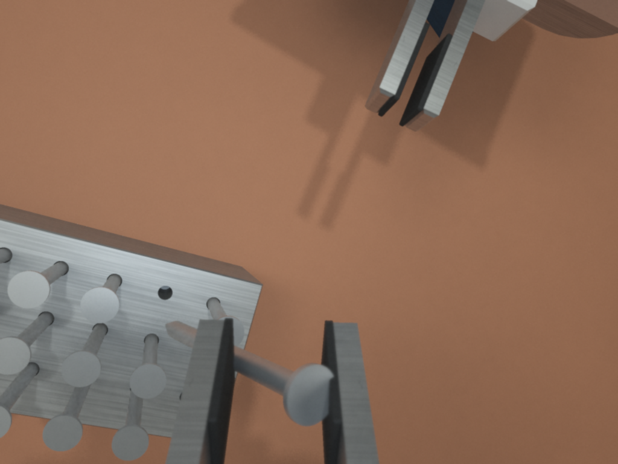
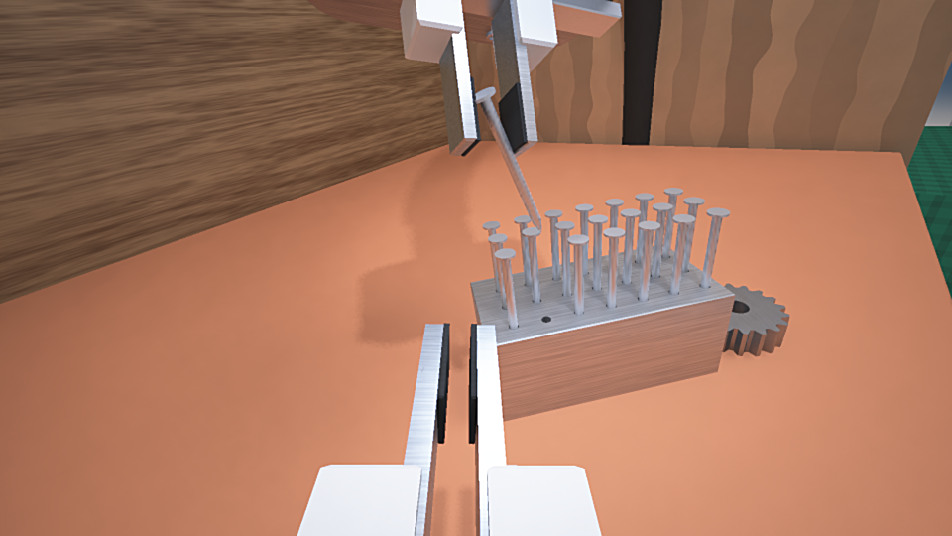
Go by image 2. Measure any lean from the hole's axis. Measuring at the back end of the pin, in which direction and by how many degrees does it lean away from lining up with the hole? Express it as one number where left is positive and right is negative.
+16°
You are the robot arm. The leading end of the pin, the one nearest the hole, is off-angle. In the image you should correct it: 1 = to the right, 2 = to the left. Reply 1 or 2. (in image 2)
2
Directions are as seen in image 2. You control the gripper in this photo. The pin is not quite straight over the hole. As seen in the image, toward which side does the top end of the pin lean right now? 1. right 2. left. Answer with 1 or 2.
2
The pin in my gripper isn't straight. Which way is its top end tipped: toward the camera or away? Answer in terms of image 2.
Toward the camera.
